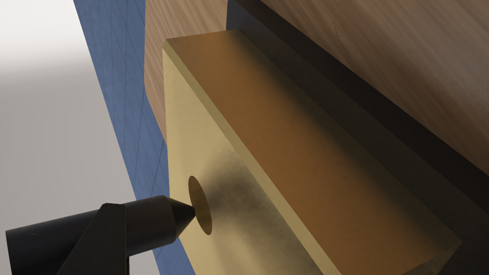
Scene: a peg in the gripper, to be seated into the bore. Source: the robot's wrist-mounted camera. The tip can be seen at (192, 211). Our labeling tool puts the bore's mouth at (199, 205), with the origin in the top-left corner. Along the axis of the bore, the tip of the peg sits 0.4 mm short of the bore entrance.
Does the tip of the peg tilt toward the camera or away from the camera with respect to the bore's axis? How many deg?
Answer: Away, 9 degrees
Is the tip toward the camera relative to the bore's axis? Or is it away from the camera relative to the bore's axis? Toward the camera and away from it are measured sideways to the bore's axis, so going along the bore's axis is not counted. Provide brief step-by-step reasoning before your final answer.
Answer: Tip at (192, 211), bore at (199, 205)
Gap along the axis ≈ 0.4 mm
Pushed straight in, it lands at (194, 211)
Its miss has a component of 6.8 px away from the camera
Scale that way ≈ 1.0 px/mm
Offset = 6.8 / 1.0 = 6.8 mm
Final answer: Away
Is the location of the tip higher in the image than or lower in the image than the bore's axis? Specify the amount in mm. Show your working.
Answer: Tip at (192, 211), bore at (199, 205)
Gap along the axis ≈ 0.4 mm
Pushed straight in, it lands at (194, 211)
Its miss has a component of 4.1 px down in the image
Scale that way ≈ 4.03 px/mm
Offset = 4.1 / 4.03 = 1.0 mm
Final answer: Lower, 1.0 mm
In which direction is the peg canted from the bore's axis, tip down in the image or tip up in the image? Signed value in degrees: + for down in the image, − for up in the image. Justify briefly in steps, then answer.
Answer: Tip at (192, 211)
30 mm back along its center line: (67, 245)
If it were straight, that would be at (68, 254)
The difference has a component of 8.5 px up in the image
At about 4.57 px/mm, that's 8.5 / 4.57 = 1.9 mm
Its rear end leans asin(1.9 / 30) = 4° that way, so its tip points down in the image
Final answer: 4
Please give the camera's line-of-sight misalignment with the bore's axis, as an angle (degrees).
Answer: 75 degrees
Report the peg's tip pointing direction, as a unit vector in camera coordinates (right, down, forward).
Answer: [0.84, -0.14, 0.53]
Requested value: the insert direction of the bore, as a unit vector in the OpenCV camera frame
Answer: [0.88, -0.24, 0.41]
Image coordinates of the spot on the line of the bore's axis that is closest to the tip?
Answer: (198, 205)
